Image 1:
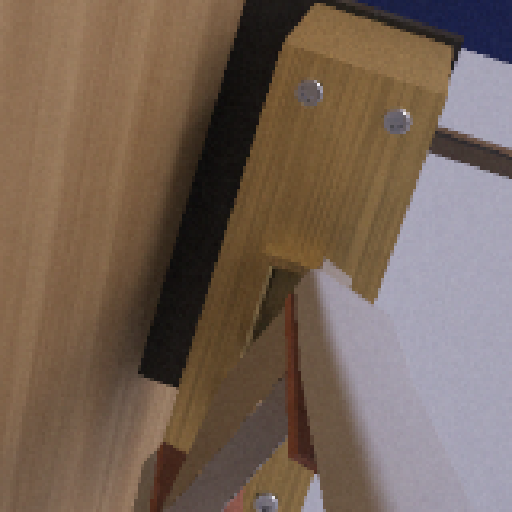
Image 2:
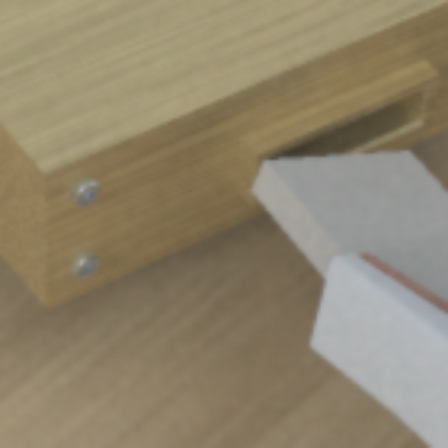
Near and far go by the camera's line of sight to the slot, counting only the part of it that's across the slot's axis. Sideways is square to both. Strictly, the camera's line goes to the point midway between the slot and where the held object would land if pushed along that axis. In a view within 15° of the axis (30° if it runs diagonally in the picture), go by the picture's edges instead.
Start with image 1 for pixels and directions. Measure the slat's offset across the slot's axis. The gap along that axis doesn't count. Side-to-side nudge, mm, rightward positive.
-1.7 mm
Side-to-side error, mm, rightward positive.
1.7 mm
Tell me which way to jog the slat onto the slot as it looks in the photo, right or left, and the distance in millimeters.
Left, 1.7 millimeters
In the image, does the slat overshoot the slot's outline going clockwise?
Yes.
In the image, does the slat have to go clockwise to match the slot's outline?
No.
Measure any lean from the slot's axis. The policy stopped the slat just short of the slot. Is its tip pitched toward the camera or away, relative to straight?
Its tip is pitched away from the camera.
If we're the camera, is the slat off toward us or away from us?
toward us
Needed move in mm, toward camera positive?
-6.3 mm
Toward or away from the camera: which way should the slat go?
Away from the camera
